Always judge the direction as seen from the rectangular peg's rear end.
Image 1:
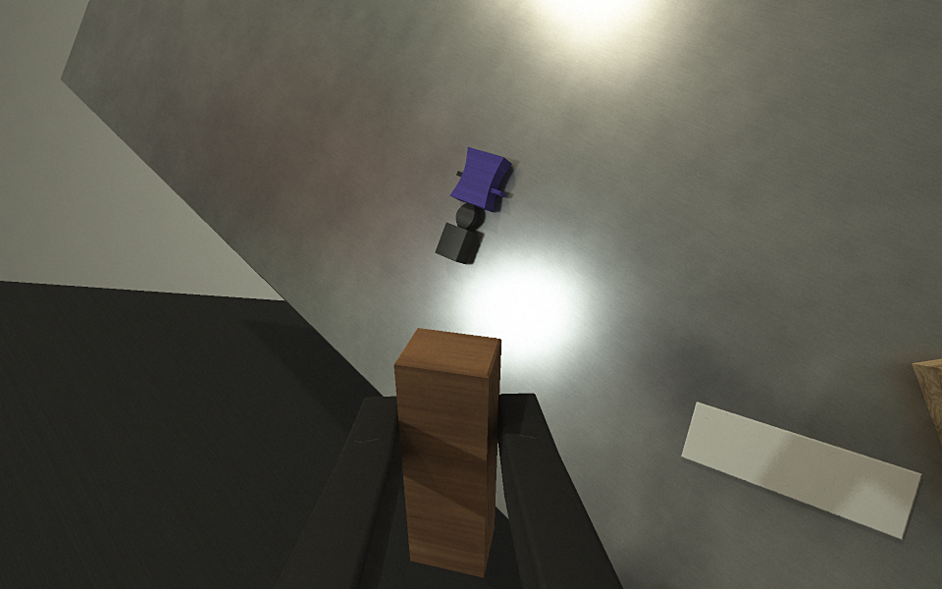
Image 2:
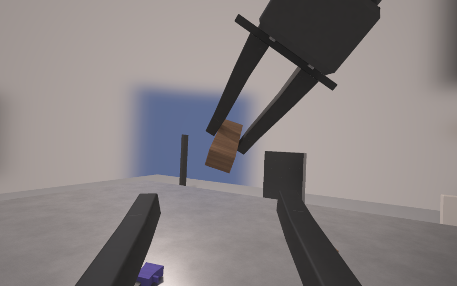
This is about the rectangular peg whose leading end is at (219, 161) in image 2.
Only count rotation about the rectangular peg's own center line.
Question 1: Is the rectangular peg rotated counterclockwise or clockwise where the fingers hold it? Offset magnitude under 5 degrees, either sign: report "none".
clockwise
